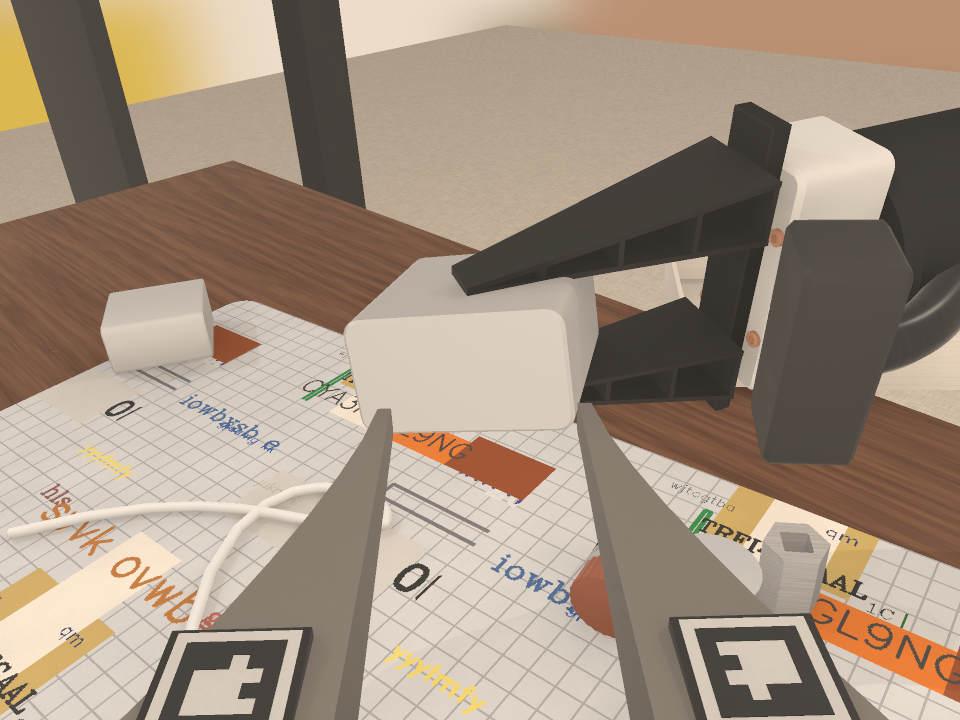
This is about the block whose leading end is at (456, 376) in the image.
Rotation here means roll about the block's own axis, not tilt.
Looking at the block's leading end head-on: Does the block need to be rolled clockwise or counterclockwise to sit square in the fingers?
Clockwise
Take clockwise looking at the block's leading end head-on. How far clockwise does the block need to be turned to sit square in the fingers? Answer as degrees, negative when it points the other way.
10.4
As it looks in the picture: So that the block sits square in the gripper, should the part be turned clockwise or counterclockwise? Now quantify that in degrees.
Clockwise, 10.4°
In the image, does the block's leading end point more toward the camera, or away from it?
Toward
